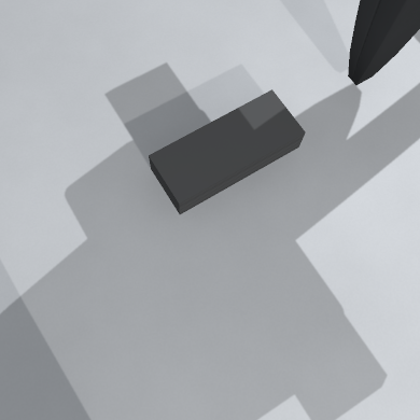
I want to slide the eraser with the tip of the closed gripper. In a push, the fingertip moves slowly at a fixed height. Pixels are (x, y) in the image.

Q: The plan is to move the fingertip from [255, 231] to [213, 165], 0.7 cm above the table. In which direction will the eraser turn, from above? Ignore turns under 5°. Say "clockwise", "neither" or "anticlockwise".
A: clockwise
